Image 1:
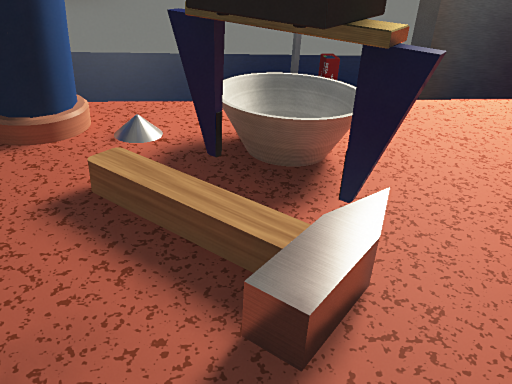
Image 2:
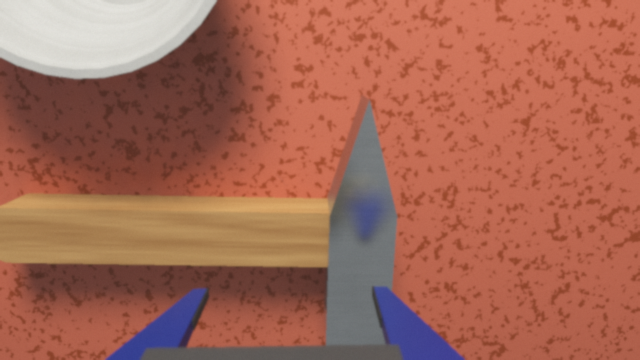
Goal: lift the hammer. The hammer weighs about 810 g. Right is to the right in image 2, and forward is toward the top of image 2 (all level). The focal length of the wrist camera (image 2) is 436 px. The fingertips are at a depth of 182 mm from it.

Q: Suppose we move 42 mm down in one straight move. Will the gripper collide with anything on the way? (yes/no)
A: yes

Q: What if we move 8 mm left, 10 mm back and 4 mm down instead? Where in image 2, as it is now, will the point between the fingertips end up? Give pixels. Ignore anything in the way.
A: (271, 307)

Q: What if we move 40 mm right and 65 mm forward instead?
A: (392, 136)

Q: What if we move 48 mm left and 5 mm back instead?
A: (176, 302)

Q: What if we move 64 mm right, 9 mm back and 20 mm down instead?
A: (429, 285)
